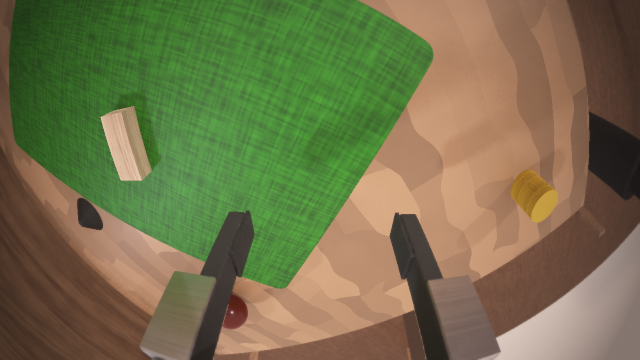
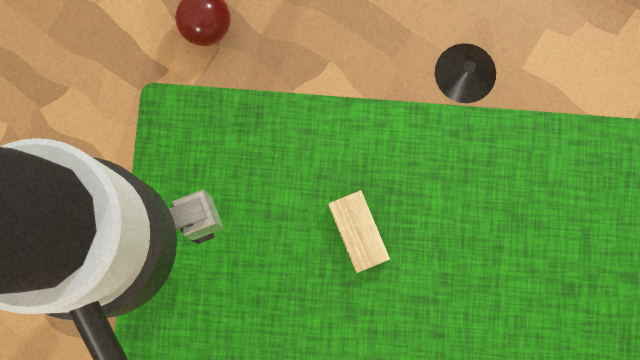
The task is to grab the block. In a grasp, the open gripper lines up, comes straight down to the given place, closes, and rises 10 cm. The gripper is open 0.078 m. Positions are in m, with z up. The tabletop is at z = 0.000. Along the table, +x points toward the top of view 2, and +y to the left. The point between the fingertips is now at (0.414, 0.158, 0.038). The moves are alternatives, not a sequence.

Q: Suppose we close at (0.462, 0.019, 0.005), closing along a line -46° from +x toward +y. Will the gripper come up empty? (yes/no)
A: yes

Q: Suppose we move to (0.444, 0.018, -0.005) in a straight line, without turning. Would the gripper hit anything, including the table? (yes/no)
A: yes

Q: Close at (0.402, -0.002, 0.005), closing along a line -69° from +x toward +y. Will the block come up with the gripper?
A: Yes

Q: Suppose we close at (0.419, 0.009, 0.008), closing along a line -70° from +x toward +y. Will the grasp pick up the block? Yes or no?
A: Yes

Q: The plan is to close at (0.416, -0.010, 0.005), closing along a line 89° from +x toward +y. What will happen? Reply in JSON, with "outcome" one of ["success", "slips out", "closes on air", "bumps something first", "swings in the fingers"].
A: {"outcome": "success"}
